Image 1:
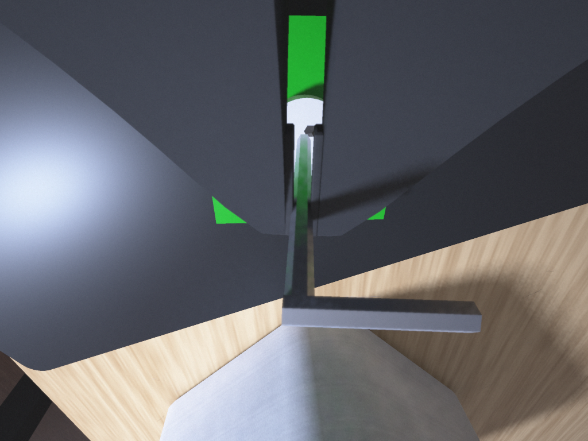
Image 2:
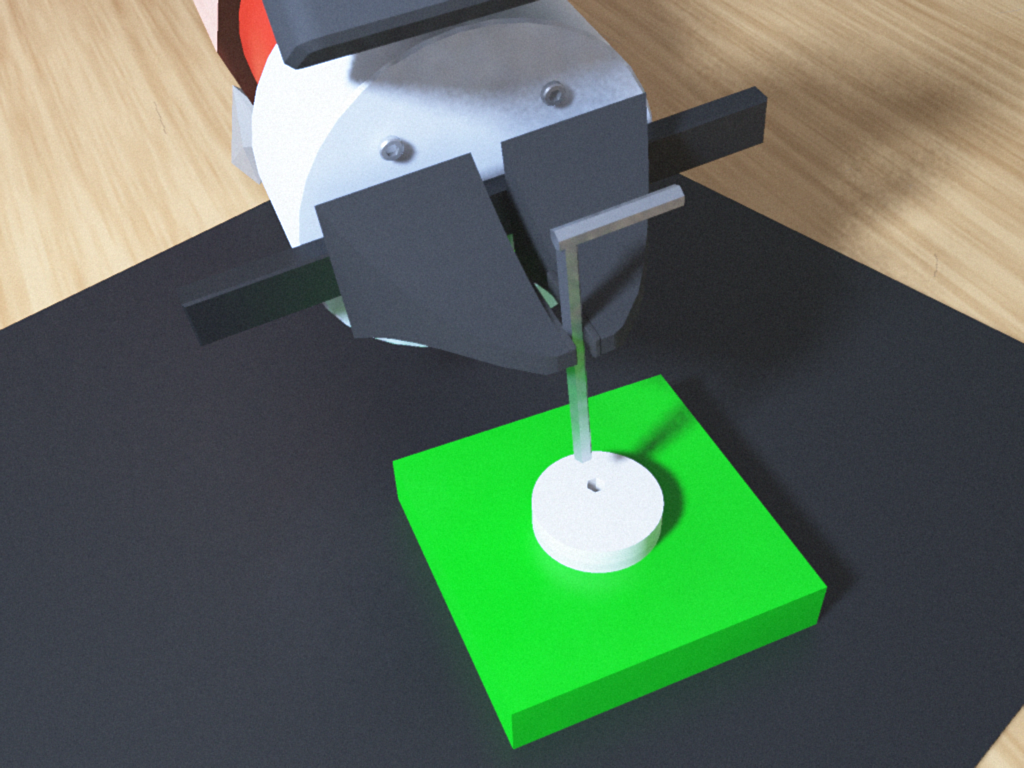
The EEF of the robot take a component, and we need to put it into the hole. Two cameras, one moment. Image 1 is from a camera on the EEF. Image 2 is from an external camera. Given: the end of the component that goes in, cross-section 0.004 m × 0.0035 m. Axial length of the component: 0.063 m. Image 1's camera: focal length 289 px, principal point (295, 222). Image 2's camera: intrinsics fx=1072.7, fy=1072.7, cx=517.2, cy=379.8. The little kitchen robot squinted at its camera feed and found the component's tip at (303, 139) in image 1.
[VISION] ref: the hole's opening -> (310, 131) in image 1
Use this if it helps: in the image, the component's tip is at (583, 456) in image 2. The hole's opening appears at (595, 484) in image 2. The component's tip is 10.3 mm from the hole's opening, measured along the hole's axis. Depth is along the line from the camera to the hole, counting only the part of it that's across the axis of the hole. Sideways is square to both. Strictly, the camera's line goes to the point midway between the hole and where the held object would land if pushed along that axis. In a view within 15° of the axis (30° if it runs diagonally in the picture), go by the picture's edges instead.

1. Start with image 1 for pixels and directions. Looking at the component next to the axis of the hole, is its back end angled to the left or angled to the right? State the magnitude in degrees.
7° left
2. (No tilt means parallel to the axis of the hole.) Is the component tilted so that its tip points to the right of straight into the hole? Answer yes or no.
yes
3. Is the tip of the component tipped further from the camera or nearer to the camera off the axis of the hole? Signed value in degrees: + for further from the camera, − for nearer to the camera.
-1
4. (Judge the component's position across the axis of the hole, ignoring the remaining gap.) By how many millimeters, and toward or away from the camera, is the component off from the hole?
1.4 mm toward the camera.
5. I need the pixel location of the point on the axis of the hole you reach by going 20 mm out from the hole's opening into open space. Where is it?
(318, 150)
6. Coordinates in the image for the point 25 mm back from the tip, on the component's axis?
(302, 178)
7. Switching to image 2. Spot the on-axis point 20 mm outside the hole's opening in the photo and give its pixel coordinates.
(598, 419)
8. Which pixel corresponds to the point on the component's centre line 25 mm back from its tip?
(577, 377)
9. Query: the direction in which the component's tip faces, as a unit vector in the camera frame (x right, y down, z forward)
[0.09, 0.65, 0.75]
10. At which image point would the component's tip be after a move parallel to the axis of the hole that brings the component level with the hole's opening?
(582, 488)
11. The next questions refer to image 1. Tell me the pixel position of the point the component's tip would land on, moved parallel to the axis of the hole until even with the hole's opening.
(301, 130)
